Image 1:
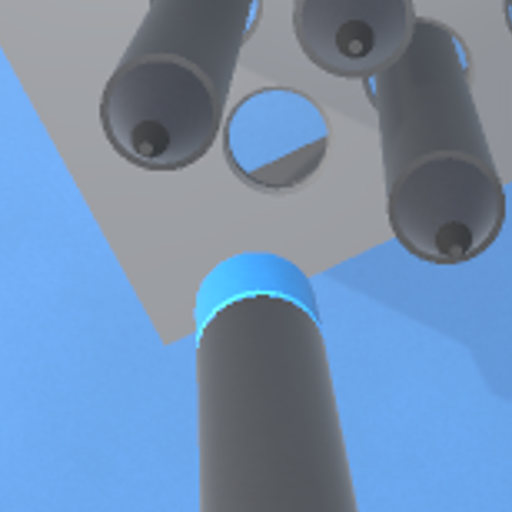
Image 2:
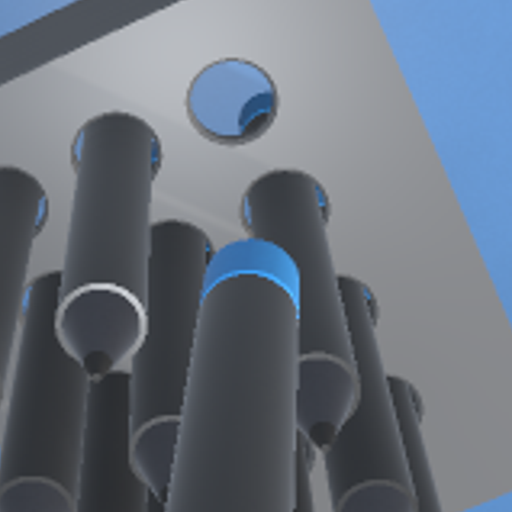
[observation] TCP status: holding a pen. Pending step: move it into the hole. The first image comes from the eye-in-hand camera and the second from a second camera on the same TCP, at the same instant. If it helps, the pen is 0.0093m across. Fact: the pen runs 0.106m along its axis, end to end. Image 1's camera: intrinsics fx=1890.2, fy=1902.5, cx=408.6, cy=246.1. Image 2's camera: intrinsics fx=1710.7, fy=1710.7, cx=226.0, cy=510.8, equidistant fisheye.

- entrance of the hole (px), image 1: [277, 141]
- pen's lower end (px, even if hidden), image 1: [255, 305]
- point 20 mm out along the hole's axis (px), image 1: [271, 189]
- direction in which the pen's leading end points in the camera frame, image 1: [-0.12, -0.32, 0.94]
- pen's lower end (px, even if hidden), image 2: [252, 280]
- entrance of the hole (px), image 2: [232, 102]
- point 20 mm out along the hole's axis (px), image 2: [237, 151]
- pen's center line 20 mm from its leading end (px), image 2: [244, 361]
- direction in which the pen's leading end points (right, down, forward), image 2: [0.05, -0.48, 0.88]
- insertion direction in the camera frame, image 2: [-0.03, -0.51, 0.86]
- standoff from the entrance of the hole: 57.3 mm
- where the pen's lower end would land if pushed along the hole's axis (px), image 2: [232, 107]
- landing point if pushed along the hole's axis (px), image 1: [277, 135]
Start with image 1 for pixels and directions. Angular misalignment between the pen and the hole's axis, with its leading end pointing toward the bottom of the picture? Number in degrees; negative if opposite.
-2
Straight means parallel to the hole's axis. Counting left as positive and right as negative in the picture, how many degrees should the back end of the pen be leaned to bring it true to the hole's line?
4°
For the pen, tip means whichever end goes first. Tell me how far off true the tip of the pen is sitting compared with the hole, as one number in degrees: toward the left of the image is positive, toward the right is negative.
4°
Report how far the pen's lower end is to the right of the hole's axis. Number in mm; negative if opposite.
-0.1
